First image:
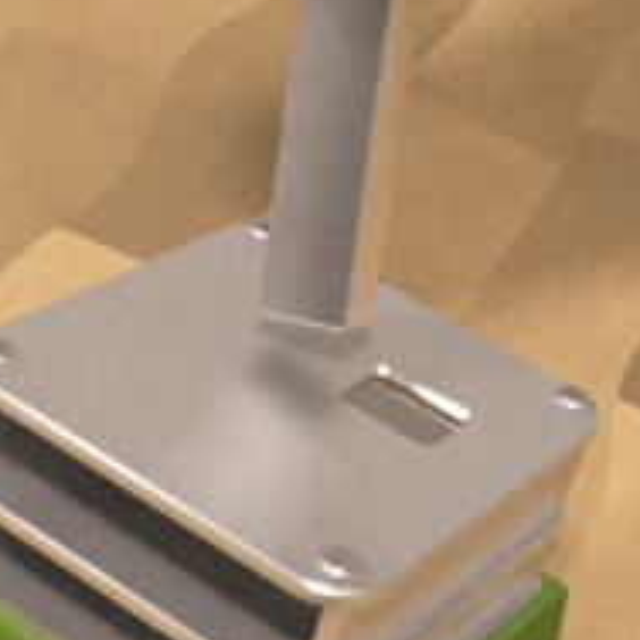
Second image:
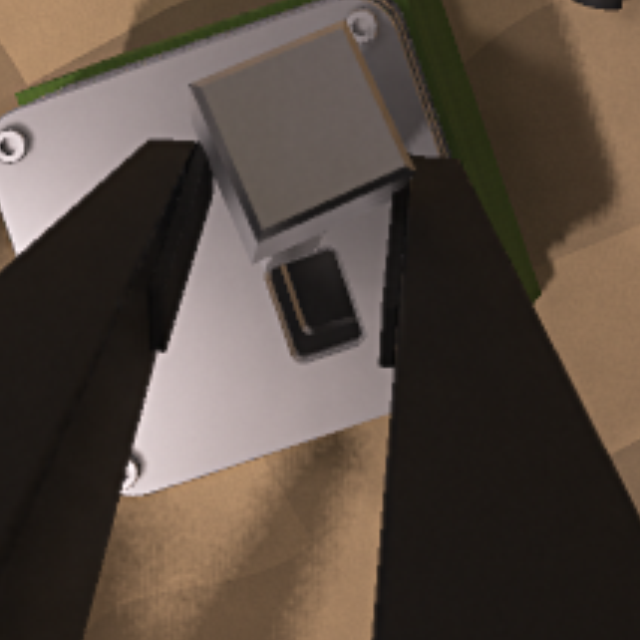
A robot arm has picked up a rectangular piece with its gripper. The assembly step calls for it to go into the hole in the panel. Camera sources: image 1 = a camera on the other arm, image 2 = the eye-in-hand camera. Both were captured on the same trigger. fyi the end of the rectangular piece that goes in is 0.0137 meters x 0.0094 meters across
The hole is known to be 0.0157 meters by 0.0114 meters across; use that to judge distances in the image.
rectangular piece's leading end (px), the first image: (314, 321)
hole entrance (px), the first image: (402, 404)
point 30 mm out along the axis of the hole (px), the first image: (460, 214)
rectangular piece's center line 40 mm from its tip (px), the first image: (355, 32)
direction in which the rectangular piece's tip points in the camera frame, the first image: [-0.14, 0.97, 0.21]
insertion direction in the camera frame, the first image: [-0.22, 0.82, 0.54]
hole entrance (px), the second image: (315, 305)
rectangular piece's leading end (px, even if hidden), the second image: (274, 220)
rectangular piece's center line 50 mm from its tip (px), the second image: (290, 167)
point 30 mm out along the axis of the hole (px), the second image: (296, 360)
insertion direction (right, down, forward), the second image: [0.02, -0.02, 1.00]
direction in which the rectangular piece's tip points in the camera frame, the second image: [-0.13, 0.31, 0.94]
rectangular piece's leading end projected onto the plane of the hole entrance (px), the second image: (277, 213)
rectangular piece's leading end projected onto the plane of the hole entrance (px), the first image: (305, 353)
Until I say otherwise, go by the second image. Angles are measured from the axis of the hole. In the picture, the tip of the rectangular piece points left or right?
left
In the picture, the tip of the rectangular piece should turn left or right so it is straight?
right
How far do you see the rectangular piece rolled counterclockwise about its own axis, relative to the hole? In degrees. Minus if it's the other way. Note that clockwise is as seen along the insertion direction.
5
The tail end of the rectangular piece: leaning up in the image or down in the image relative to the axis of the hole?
up
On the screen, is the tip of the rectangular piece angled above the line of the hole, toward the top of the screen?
No
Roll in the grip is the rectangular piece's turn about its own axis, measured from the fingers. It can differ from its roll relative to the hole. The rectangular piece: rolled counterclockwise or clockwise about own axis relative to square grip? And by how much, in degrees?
counterclockwise, 29°
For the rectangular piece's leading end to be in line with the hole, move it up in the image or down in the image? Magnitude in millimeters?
down, 15.0 mm
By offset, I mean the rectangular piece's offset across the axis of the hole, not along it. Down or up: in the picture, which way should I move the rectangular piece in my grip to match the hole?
down
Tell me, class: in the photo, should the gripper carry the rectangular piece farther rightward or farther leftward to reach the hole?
It should carry it farther rightward.
